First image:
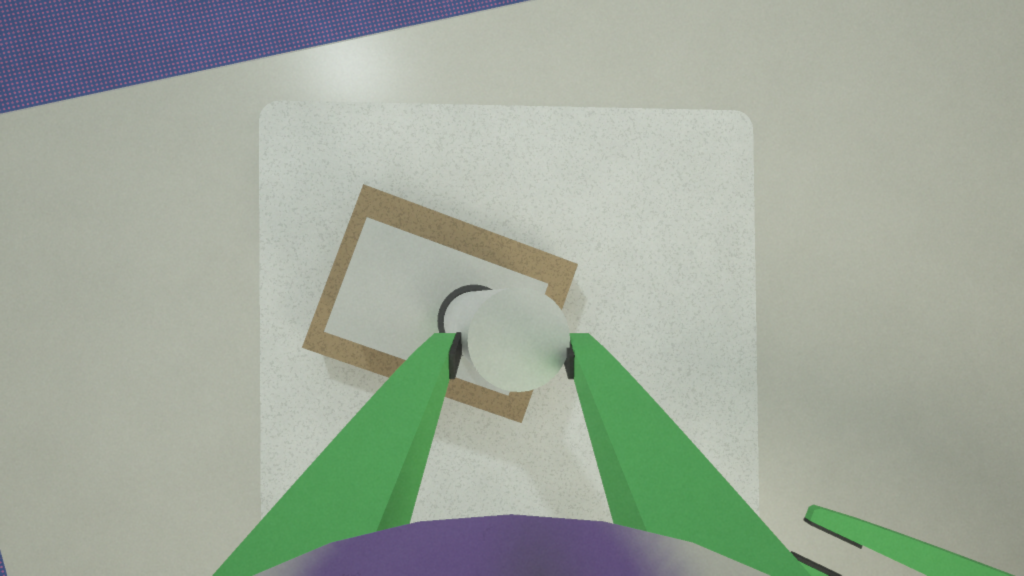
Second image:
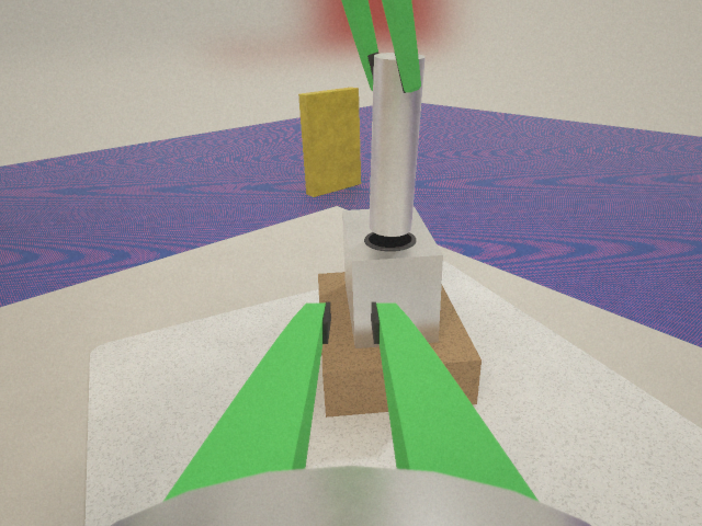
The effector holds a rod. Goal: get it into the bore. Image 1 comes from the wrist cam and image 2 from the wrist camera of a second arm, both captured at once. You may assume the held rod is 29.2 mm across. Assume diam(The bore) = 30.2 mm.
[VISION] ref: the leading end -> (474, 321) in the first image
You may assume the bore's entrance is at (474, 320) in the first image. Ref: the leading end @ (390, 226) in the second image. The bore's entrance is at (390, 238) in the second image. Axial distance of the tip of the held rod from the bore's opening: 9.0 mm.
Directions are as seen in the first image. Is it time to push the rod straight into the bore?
Not yet. Tilt the rod's rear end 5 degrees left, pivoting on its leading end. Then push it straight in.
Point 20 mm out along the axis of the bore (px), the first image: (474, 323)
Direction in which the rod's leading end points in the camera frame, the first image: [-0.18, 0.02, 0.98]
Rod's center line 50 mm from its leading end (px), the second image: (394, 156)
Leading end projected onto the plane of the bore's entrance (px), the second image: (390, 238)
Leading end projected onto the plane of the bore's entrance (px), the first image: (474, 321)
